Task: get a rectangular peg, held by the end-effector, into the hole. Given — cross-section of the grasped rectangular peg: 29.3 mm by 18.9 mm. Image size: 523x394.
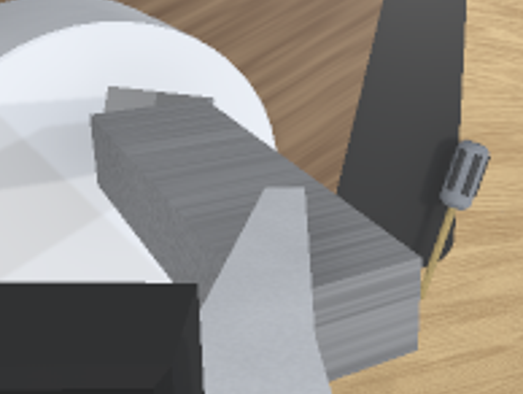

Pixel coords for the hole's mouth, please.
(157, 126)
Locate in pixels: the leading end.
(152, 141)
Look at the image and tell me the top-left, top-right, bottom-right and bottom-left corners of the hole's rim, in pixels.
(108, 85), (214, 97), (201, 163), (95, 158)
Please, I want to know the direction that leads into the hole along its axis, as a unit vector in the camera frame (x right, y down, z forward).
[-0.65, -0.34, 0.69]
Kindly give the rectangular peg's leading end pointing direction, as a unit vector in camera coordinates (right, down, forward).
[-0.57, -0.34, 0.75]
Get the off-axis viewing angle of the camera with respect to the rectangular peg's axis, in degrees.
24.8
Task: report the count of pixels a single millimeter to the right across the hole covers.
3.7
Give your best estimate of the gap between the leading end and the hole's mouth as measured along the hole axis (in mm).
7.9
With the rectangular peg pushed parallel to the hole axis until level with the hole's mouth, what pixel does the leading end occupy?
(140, 132)
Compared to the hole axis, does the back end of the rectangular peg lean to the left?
yes
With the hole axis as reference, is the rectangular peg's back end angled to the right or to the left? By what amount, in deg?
5.2 degrees left
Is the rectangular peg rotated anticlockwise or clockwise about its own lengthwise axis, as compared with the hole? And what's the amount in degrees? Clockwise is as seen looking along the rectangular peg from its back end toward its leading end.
15.3 degrees anticlockwise
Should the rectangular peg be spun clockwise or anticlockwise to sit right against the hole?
clockwise
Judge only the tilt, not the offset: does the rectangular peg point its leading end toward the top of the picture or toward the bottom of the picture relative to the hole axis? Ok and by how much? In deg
1.4 degrees down
